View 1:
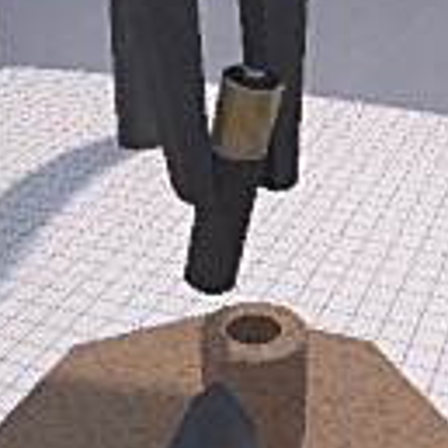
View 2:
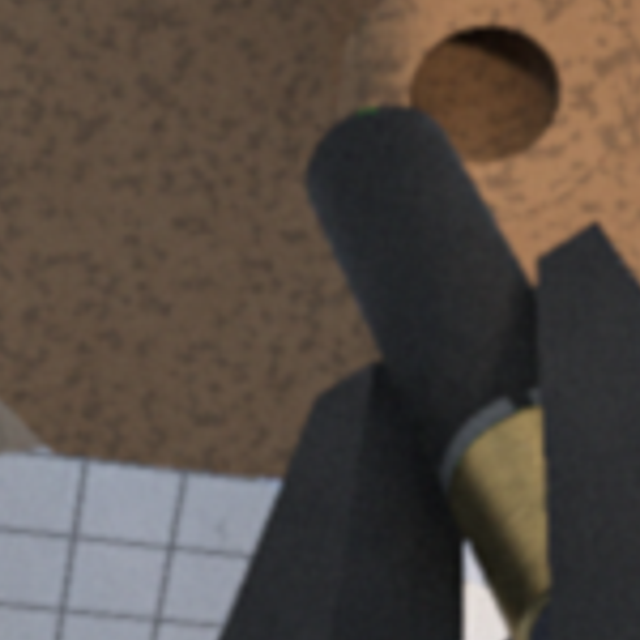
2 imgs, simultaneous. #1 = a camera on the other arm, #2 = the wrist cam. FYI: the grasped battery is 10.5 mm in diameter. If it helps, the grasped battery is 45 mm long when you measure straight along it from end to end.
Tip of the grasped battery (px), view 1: (209, 279)
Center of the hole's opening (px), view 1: (253, 329)
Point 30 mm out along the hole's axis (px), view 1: (253, 192)
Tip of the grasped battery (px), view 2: (377, 167)
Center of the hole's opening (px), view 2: (485, 95)
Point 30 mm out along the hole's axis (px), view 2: (541, 312)
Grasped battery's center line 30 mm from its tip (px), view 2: (524, 451)
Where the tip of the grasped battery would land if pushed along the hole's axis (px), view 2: (367, 97)
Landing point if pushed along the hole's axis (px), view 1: (211, 325)

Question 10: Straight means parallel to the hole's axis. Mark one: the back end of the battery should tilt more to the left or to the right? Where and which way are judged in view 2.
left

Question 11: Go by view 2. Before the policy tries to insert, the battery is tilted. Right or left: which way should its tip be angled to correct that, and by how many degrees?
Right, 11 degrees

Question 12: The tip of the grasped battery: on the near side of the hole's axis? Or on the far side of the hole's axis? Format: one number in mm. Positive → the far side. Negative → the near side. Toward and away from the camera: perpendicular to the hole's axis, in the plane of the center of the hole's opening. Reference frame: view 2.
-2

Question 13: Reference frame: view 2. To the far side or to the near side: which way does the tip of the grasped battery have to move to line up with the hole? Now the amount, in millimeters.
Far side, 2 mm

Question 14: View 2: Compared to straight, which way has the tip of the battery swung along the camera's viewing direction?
Toward the camera

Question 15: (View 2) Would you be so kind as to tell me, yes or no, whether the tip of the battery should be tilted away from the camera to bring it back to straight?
Yes
